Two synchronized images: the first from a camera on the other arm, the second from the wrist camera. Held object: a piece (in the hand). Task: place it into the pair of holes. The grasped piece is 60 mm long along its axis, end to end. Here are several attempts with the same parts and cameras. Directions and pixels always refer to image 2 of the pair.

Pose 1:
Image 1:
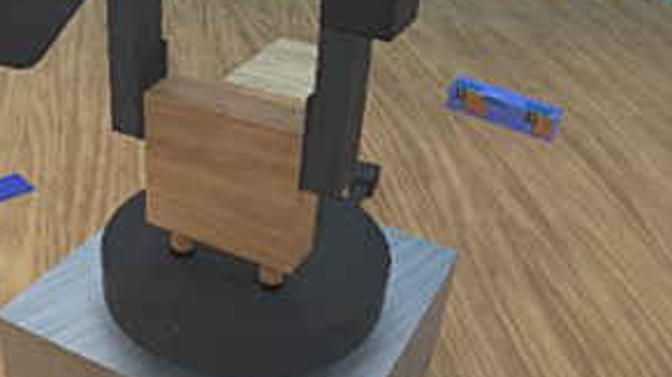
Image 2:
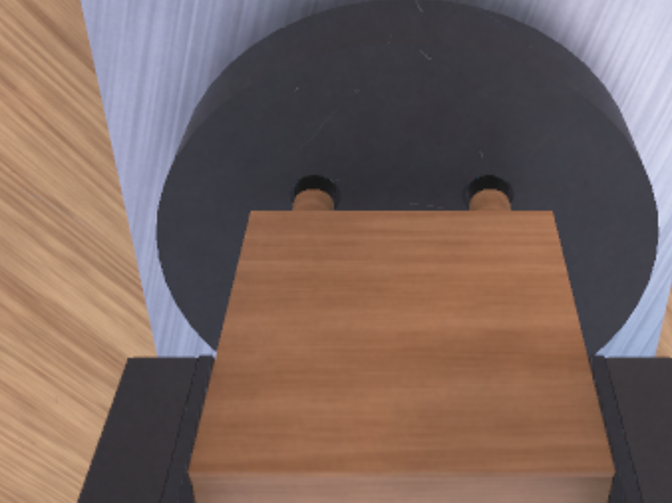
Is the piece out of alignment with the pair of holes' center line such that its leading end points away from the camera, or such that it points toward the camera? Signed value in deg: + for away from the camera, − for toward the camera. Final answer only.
0.0
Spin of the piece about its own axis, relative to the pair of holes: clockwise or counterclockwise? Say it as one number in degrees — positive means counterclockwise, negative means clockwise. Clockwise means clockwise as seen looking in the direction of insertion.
0.0
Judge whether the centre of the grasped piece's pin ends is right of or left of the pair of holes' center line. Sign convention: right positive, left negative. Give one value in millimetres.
0.0
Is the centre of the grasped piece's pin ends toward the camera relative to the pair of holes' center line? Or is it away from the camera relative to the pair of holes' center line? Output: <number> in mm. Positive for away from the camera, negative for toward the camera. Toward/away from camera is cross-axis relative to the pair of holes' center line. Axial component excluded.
0.0
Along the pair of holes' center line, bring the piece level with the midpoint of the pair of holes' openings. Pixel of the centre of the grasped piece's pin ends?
(401, 195)
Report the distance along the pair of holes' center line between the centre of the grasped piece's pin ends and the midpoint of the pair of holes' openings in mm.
2.3 mm

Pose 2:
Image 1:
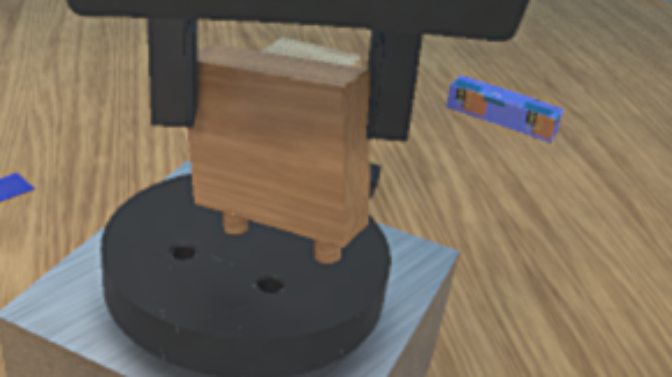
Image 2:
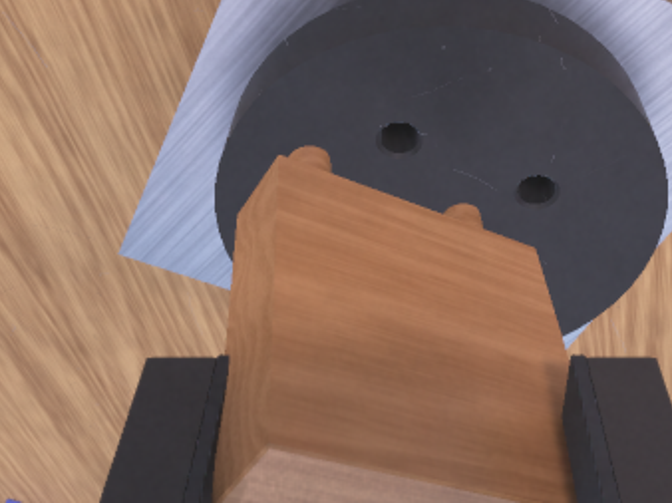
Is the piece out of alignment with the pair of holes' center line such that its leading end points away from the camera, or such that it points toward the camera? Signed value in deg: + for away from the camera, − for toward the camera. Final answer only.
-3.6
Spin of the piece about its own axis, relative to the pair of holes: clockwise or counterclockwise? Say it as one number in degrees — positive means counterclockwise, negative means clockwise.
-6.4
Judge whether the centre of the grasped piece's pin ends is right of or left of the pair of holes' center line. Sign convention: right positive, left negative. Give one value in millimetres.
-17.1
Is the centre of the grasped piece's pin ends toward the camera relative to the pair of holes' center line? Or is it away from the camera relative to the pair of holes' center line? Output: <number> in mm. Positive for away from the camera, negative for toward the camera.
-11.7
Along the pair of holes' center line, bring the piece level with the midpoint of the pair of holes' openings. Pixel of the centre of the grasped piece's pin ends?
(390, 127)
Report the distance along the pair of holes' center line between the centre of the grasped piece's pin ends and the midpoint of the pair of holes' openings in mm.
19.5 mm

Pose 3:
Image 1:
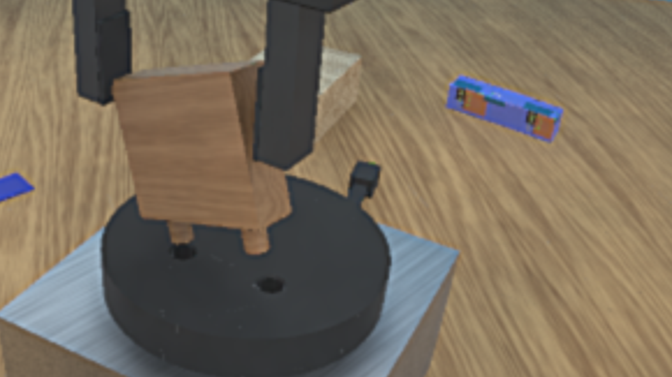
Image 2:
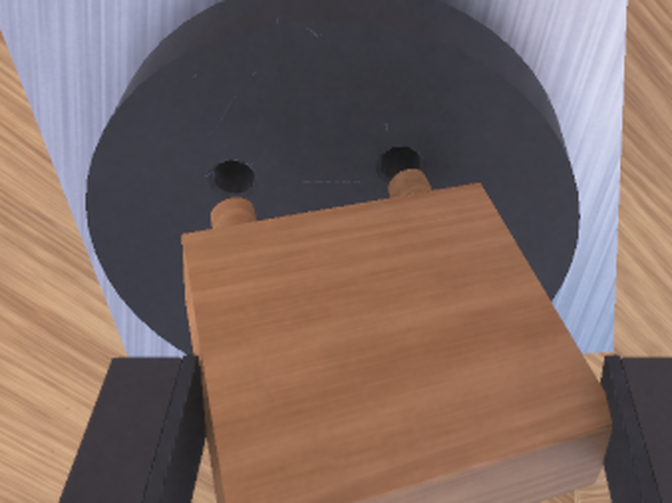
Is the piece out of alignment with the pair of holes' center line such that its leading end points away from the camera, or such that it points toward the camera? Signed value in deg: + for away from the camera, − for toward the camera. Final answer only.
-2.4
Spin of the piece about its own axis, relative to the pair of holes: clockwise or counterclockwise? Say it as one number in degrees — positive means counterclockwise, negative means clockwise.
-11.4
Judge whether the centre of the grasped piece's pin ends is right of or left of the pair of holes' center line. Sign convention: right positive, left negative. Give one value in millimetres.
1.7
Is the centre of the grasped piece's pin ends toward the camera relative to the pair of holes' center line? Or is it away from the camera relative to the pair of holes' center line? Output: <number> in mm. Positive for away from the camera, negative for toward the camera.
-2.2
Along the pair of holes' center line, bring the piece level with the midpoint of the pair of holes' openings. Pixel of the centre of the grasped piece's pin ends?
(326, 165)
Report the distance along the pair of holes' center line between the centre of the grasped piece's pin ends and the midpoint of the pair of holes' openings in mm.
9.2 mm

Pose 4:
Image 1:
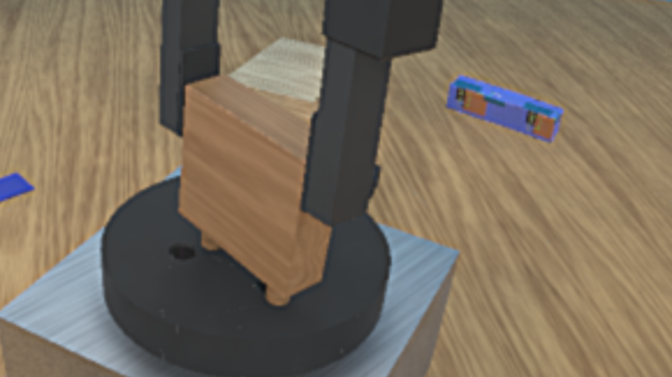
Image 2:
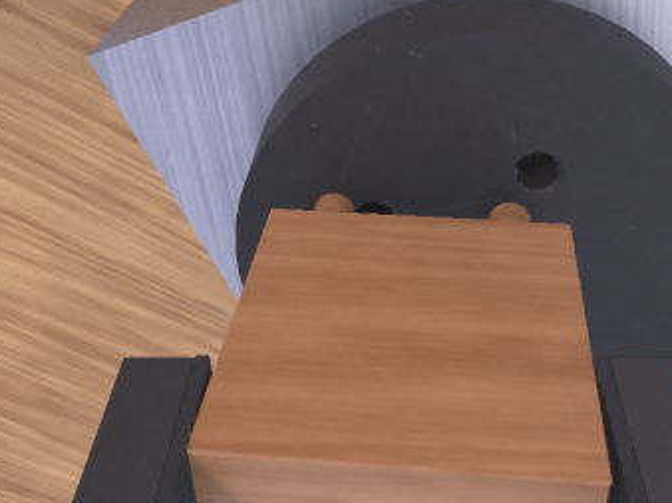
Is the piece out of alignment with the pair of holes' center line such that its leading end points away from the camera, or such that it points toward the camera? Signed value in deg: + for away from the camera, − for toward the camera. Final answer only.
-0.4
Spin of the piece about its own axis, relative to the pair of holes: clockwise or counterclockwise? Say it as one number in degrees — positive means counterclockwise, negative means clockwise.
-21.2
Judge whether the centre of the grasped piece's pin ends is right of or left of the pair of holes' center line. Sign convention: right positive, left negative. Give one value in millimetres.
-6.6
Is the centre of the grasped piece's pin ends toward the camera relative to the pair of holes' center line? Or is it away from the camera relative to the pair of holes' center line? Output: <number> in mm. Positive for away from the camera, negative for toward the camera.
2.3
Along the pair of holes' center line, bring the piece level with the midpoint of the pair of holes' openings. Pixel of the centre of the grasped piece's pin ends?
(421, 208)
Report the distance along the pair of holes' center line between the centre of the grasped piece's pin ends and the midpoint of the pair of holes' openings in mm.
1.3 mm

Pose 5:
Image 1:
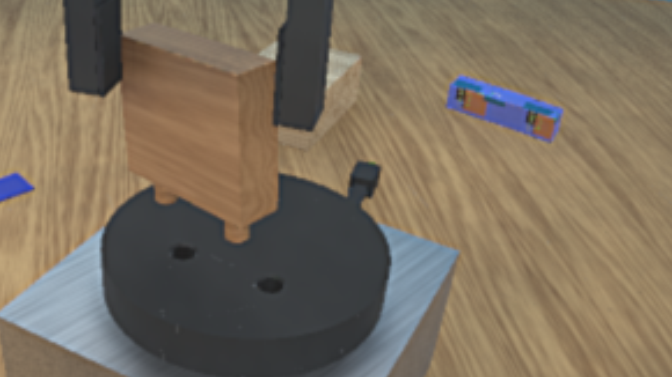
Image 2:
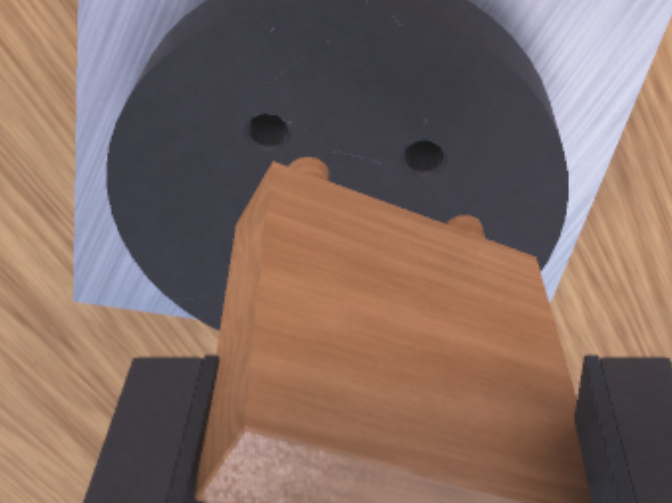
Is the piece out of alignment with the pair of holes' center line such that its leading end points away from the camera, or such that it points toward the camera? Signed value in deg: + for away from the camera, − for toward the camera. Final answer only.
-0.7
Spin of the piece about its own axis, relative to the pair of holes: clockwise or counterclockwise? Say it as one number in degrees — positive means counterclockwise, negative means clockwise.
-16.7
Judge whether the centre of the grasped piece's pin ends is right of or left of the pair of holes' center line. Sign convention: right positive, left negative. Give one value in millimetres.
9.2
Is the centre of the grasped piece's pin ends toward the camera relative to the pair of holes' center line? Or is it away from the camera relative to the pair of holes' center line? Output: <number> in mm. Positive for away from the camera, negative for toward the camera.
-1.5
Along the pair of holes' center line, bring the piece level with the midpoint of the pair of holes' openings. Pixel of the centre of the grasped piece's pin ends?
(389, 142)
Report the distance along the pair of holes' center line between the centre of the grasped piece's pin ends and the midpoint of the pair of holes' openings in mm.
18.8 mm
